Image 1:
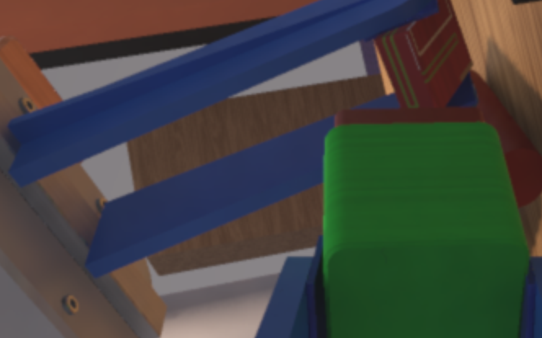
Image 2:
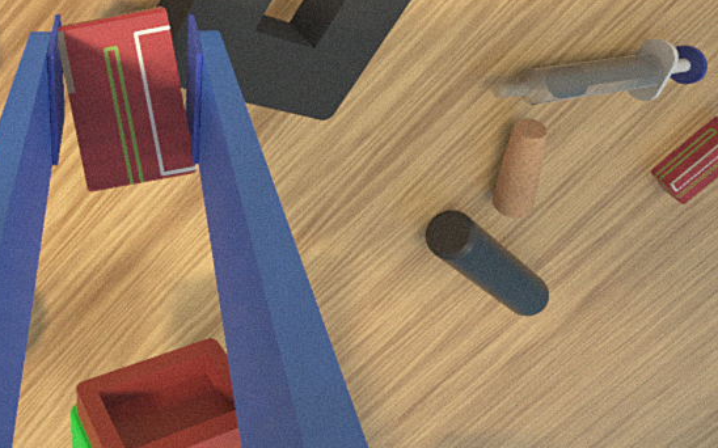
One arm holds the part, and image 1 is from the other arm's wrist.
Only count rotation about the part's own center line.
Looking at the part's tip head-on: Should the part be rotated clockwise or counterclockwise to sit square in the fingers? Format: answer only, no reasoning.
clockwise
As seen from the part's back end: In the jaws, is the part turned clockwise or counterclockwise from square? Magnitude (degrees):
clockwise, 2 deg
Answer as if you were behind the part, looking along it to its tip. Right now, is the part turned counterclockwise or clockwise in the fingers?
clockwise
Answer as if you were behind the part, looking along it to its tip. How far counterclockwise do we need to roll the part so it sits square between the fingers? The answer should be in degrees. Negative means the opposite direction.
2
